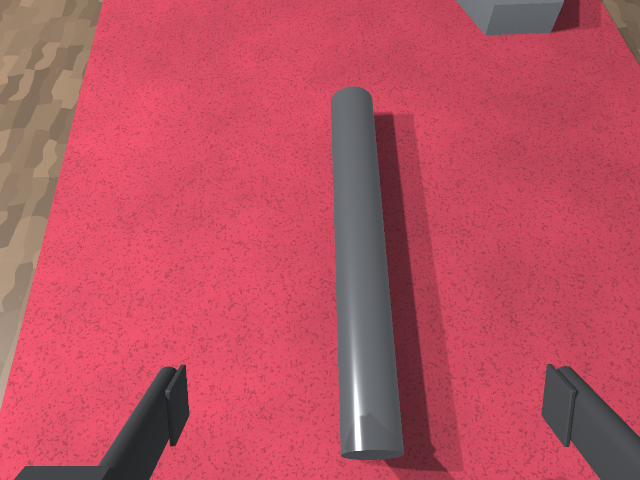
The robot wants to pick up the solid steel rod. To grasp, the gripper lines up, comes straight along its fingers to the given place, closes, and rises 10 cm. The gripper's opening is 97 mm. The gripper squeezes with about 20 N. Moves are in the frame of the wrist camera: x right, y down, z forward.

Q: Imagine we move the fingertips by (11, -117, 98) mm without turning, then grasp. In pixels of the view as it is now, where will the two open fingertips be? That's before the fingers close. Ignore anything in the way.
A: (266, 76) and (474, 74)

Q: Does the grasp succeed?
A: No.
